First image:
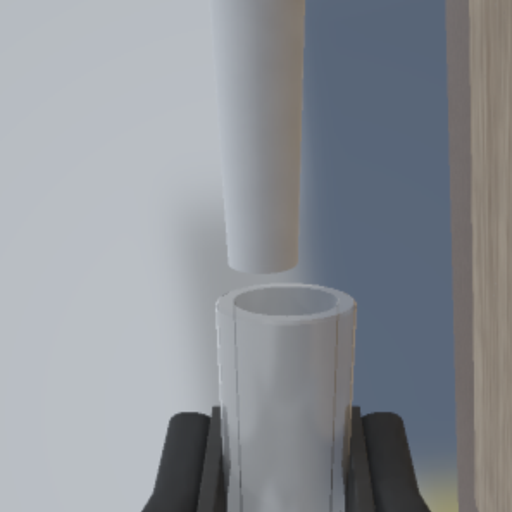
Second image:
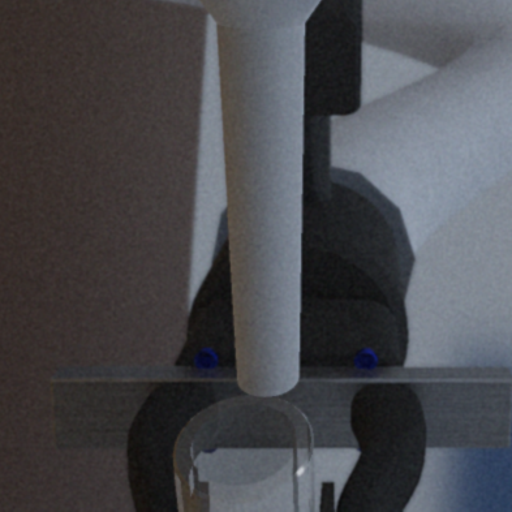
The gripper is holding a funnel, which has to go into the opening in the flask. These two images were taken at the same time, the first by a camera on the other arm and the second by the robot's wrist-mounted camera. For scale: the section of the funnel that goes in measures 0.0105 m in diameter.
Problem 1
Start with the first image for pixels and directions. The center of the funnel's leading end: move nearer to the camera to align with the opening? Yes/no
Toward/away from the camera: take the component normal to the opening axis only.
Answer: no
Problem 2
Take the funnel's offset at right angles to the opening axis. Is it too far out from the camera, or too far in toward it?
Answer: Too far in toward the camera, 5.3 mm.
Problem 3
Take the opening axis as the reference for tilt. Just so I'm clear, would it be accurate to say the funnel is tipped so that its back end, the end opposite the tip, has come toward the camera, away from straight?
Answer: Yes
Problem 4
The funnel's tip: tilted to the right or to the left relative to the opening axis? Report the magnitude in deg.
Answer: 0.3° right
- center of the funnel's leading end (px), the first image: (263, 262)
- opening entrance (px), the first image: (286, 300)
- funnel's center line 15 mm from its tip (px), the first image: (260, 128)
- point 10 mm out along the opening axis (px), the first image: (286, 222)
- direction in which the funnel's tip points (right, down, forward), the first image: [0.00, 0.85, 0.52]
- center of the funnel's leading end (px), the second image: (268, 377)
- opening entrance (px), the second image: (244, 442)
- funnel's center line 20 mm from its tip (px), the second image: (265, 245)
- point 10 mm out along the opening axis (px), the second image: (240, 383)
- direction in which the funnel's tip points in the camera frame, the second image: [-0.02, 0.96, 0.27]
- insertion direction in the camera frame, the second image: [-0.02, 0.93, 0.37]
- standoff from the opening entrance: 6.2 mm
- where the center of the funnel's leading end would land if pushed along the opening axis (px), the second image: (269, 412)
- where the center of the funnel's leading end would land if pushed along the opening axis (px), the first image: (263, 312)
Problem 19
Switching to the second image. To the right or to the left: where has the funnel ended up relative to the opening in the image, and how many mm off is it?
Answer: To the right, 3.7 mm
